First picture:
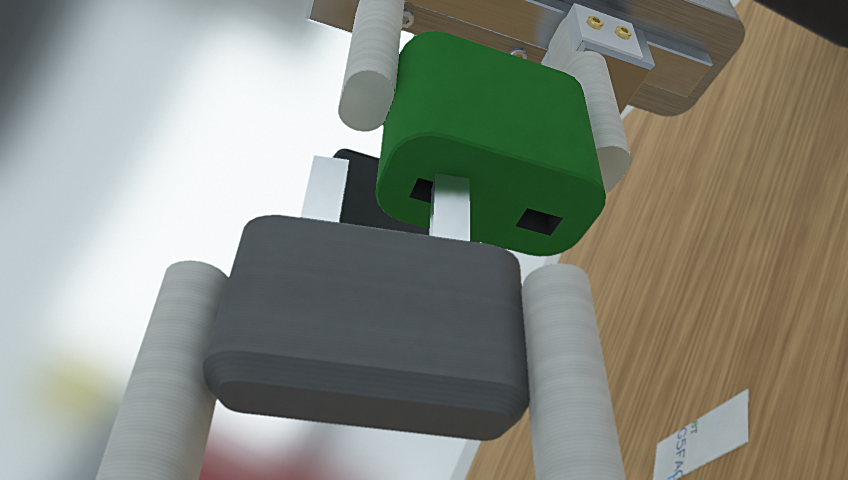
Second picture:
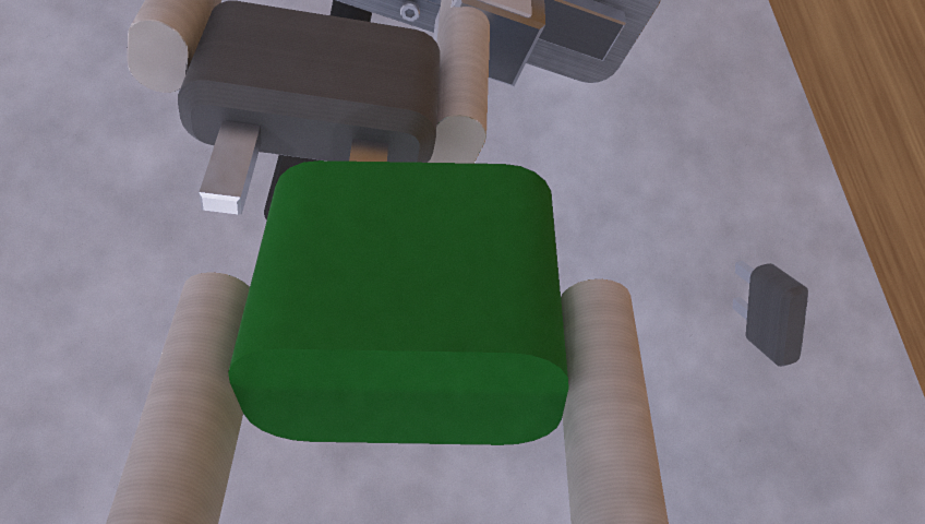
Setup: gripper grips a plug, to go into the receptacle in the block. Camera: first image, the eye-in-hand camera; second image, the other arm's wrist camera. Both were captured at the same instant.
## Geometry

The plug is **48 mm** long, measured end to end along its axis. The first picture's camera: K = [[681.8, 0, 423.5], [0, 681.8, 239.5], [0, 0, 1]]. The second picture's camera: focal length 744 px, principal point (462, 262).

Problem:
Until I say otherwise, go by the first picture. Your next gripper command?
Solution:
Roll the plug 10° clockwise, as seen from its tail end. Move the plug 18.0 mm to the right and 8.7 mm further from the camera. Then push it straight in.
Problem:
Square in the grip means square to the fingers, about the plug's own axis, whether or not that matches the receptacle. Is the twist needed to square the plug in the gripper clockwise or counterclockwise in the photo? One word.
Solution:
counterclockwise
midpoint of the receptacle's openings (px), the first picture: (486, 207)
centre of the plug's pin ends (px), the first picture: (391, 172)
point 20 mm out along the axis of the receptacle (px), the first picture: (490, 290)
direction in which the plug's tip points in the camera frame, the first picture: [0.04, -0.75, 0.66]
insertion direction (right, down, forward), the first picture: [0.03, -0.74, 0.67]
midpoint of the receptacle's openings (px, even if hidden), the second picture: (414, 208)
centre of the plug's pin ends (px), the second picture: (290, 214)
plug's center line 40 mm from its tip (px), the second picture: (323, 63)
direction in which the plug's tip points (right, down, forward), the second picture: [-0.01, 0.77, -0.63]
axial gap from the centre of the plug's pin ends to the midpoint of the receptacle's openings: 0.3 mm
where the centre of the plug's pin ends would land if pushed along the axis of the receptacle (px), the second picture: (290, 216)
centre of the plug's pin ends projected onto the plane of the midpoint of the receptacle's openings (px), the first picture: (391, 171)
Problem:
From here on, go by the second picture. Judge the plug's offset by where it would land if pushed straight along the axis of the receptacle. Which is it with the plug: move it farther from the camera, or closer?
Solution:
Move it closer to the camera, 6.3 mm.
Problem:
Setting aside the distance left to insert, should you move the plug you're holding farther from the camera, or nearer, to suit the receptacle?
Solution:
Nearer
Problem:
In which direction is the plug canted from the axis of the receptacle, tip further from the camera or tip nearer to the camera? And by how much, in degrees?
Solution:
further, 1°
